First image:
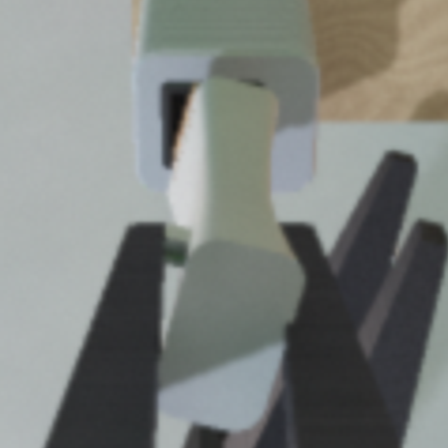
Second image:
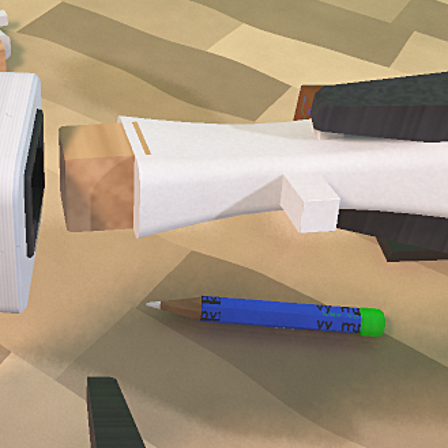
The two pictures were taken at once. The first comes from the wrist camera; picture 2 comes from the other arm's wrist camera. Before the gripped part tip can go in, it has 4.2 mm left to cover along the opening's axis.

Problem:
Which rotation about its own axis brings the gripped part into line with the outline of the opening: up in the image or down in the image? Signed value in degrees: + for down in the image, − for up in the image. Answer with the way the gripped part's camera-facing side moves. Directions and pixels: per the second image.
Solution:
15
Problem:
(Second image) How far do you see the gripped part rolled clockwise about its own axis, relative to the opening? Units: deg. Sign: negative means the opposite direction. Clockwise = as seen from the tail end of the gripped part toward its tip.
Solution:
15
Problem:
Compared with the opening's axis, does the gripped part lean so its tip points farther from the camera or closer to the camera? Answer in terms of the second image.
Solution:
Closer
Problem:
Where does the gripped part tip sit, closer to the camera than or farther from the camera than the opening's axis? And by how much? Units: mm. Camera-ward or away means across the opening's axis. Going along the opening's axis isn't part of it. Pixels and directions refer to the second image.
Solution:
4 mm farther
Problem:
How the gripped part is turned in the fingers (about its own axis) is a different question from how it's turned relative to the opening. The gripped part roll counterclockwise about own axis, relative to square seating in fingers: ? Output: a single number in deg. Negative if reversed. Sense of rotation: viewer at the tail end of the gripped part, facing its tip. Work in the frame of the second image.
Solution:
-15
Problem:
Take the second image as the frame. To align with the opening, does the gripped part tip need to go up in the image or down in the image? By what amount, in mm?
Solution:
1 mm down
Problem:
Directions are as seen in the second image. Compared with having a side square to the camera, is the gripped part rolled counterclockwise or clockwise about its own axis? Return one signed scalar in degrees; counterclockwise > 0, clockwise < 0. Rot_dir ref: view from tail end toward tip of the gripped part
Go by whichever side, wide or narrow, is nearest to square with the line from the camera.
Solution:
27
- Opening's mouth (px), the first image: [212, 128]
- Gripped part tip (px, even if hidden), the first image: [222, 124]
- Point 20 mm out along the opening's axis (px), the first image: [212, 190]
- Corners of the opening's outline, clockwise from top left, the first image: [172, 94], [253, 94], [252, 161], [173, 161]
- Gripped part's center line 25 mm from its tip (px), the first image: [223, 182]
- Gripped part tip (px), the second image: [62, 178]
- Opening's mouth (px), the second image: [38, 183]
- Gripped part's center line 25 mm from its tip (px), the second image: [192, 170]
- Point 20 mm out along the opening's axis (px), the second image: [146, 189]
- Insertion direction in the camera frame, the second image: [-0.99, -0.06, 0.12]
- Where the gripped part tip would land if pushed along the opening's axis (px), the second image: [40, 177]
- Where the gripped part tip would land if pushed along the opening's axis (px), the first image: [222, 112]
